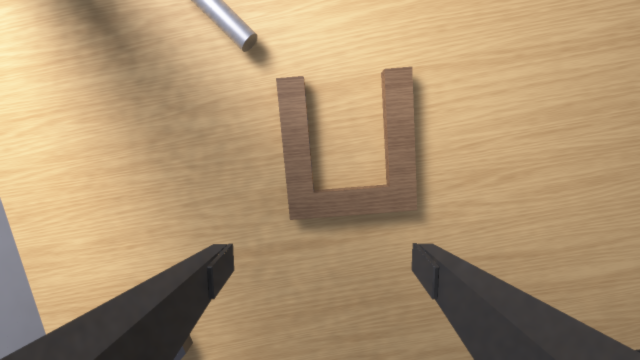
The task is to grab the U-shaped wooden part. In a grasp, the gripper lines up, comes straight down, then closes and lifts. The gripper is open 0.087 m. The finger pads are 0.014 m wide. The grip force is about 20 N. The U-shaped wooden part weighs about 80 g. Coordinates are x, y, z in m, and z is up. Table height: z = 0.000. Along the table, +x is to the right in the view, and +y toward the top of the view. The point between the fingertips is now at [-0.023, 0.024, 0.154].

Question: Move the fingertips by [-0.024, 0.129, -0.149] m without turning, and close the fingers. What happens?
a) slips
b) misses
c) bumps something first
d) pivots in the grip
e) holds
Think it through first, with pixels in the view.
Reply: Open fingertips: [252, 67] and [342, 67]
Their height above the table: 0.004 m
Way in: clear.
Between the pads: nothing. They close 0.003 m to the side of it.
Answer: b

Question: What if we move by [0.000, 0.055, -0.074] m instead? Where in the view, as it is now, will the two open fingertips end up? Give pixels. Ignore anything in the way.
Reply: [263, 144] and [381, 143]

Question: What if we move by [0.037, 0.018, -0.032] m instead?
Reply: [311, 206] and [457, 206]

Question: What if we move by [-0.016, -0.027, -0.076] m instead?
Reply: [245, 249] and [356, 249]

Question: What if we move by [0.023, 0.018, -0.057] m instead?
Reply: [293, 197] and [419, 197]
